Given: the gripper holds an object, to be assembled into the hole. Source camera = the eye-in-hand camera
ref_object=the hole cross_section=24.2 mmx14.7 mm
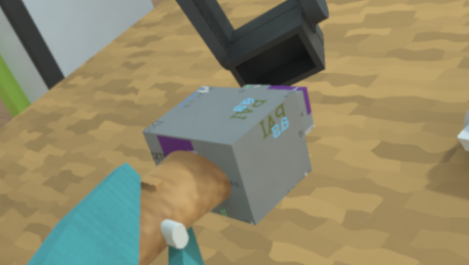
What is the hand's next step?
Tilt the object's tail end 33.0° to the right, pivoting on its tip. Twist it 12.6° anticlockwise, as seen from its tail end. Move the object 2.5 mm to the left and 1.5 mm further from the camera. Then guide it straight in.
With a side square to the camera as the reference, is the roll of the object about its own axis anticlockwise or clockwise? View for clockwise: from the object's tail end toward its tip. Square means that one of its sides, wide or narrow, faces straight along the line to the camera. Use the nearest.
Clockwise
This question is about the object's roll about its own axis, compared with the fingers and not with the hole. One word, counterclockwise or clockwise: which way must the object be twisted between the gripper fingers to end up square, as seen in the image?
counterclockwise
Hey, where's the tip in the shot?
(280, 104)
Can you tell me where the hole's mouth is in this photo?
(274, 67)
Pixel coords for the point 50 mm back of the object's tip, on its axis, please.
(175, 194)
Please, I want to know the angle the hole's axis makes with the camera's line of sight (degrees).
30.6°
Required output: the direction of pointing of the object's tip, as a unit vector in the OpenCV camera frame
[0.70, -0.60, 0.40]
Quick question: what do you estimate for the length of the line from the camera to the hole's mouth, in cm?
19.4 cm
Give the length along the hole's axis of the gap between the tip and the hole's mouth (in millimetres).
24.9 mm
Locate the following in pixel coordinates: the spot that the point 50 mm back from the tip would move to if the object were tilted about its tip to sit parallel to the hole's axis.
(275, 217)
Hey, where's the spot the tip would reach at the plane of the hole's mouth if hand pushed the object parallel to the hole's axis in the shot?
(282, 63)
